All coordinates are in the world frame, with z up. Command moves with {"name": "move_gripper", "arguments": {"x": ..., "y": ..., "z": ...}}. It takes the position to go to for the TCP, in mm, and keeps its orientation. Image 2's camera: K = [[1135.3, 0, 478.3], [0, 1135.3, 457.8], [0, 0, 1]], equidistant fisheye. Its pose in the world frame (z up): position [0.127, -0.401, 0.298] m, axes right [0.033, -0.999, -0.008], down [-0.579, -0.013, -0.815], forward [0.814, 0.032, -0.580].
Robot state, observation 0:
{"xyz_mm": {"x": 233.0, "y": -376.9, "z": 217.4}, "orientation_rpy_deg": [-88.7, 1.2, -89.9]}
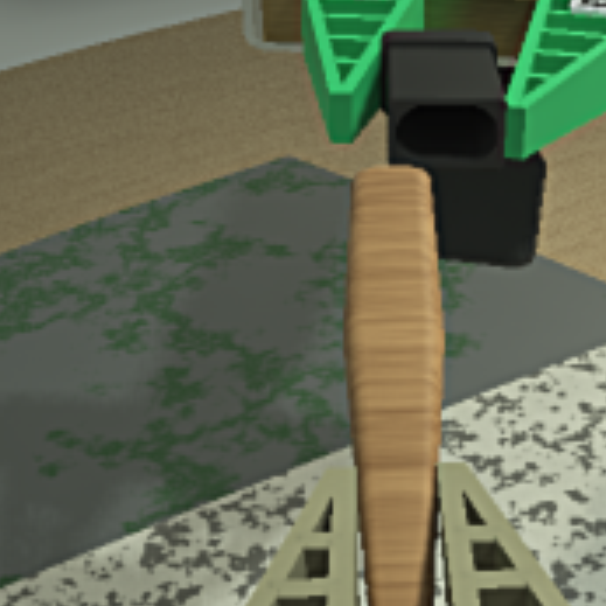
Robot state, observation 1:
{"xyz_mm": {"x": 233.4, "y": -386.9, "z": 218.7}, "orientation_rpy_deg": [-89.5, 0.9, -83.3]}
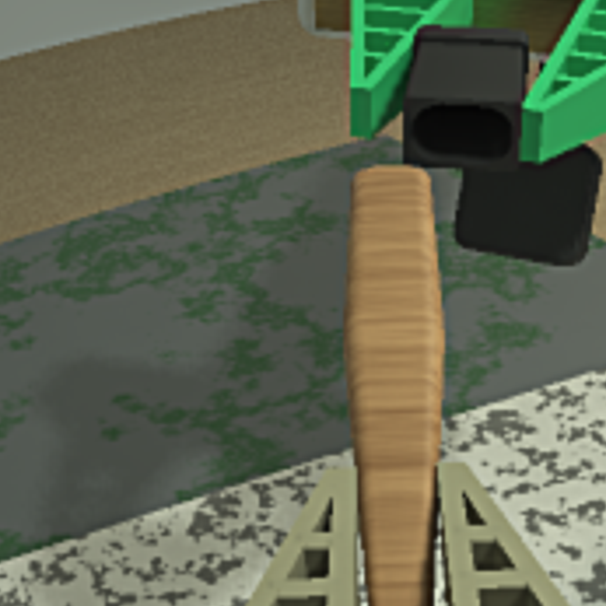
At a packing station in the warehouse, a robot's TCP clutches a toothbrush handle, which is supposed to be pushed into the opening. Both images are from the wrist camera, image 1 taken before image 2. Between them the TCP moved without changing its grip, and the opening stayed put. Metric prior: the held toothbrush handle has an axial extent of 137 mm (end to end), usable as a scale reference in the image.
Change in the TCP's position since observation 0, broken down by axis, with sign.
{"x": 0.4, "y": -10.0, "z": 1.3}
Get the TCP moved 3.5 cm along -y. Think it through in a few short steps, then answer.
Now at {"x": 233.4, "y": -386.9, "z": 218.7}
Move by {"x": 0.0, "y": -35.0, "z": 0.0}
x: 233.4 + 0.0 = 233.4
y: -386.9 - 35.0 = -421.9
z: 218.7 + 0.0 = 218.7
=> {"name": "move_gripper", "arguments": {"x": 233.4, "y": -421.9, "z": 218.7}}
